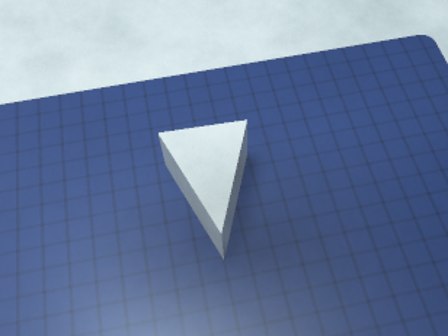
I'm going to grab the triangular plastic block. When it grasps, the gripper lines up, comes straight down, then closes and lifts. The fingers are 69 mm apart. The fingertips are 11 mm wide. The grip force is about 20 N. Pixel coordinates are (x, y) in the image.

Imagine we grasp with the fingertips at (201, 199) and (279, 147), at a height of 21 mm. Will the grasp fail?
Yes.
